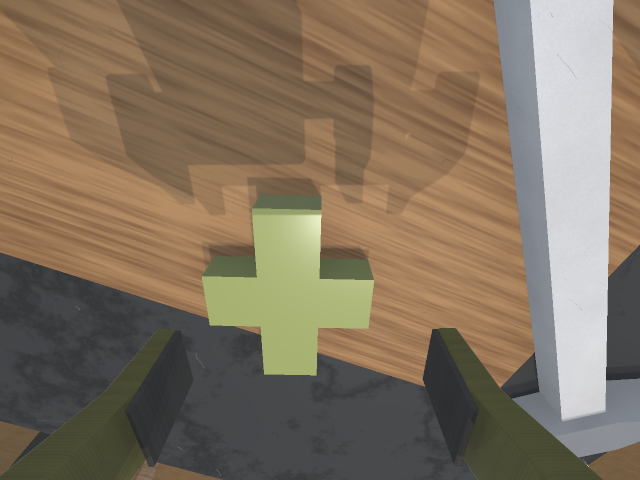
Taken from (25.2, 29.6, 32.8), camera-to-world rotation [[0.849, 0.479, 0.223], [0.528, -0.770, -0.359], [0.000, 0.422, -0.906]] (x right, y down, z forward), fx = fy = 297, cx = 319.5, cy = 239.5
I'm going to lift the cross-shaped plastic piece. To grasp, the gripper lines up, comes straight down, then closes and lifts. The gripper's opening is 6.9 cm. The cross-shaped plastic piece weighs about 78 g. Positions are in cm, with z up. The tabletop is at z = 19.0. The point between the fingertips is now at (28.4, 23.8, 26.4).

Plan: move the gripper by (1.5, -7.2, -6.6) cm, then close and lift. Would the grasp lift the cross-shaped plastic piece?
Yes

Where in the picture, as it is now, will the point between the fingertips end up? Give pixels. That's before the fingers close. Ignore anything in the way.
(270, 355)
